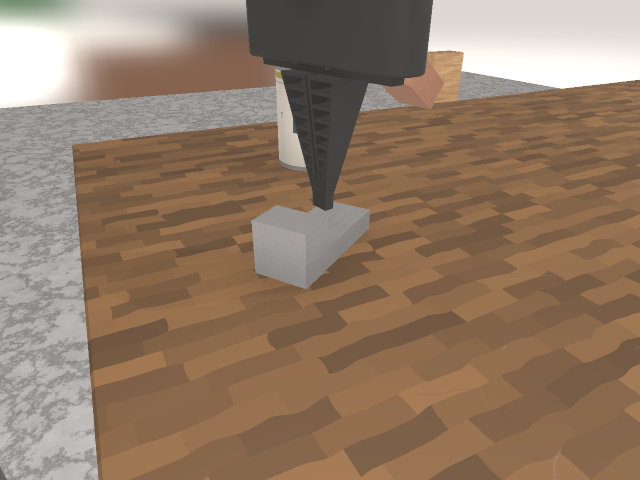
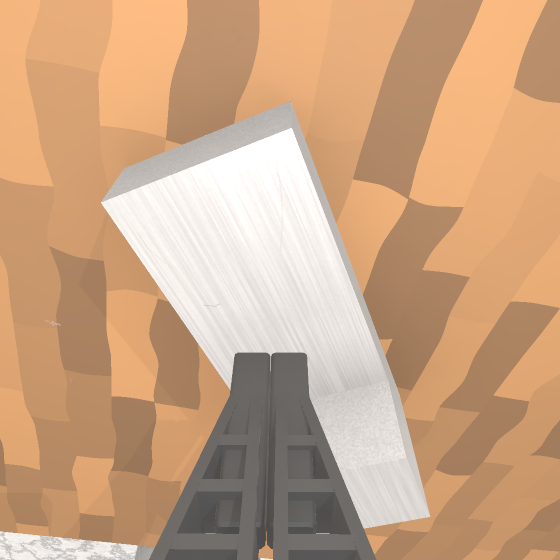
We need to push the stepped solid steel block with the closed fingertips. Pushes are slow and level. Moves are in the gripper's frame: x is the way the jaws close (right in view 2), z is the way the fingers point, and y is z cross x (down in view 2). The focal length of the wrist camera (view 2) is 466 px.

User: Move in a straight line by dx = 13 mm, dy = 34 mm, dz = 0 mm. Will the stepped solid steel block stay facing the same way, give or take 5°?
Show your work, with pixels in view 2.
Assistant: The push goes from (271, 364) to (324, 455).
In view 2, it goes mostly down.
The center of mass is at (300, 361). Projected to the push's height, it's at (302, 415).
The push's line passes through the center of mass.
Pushing down, through the center of mass, slides it with almost no turn.
Answer: Yes.
